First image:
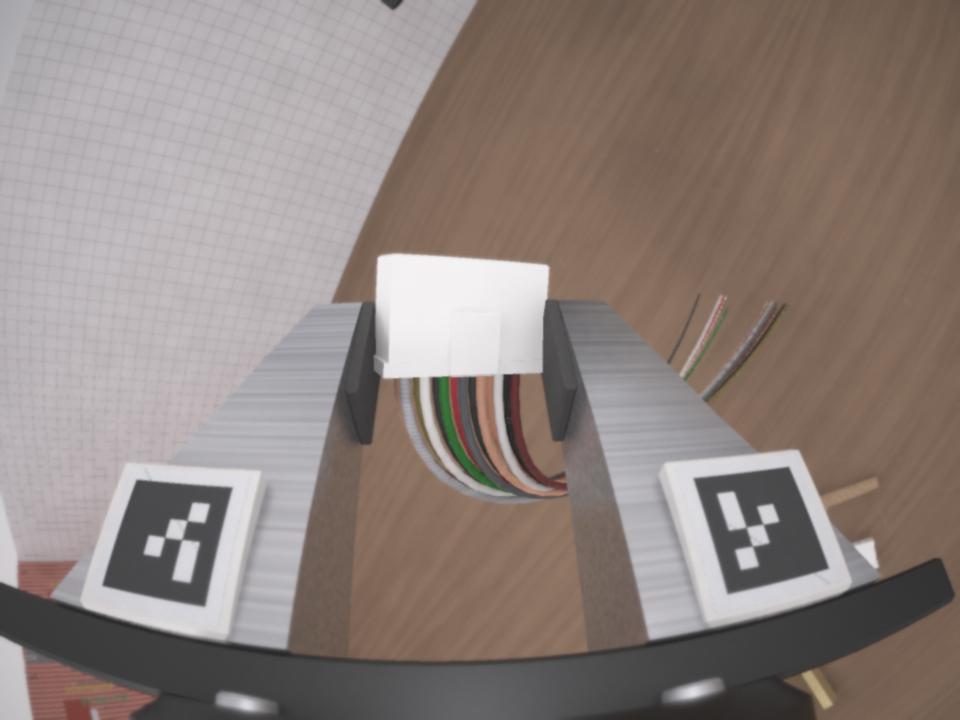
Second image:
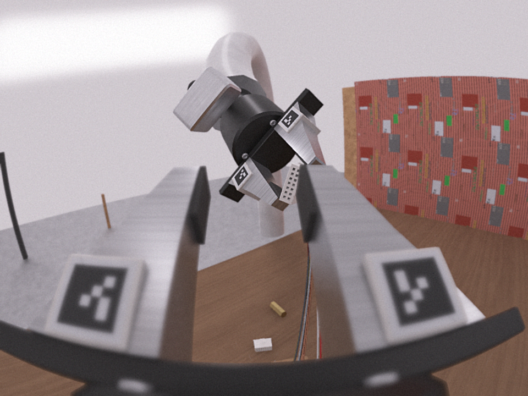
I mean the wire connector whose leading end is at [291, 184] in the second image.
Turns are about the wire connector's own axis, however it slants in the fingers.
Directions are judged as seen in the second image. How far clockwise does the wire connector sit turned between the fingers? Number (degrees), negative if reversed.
-23

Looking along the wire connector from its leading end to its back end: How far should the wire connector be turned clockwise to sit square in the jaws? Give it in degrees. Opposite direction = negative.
23

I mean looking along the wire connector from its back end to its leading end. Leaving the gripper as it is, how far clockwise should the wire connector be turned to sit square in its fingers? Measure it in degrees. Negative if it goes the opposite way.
-23

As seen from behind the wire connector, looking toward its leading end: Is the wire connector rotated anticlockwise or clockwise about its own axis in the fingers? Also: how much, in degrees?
Clockwise, 23 deg
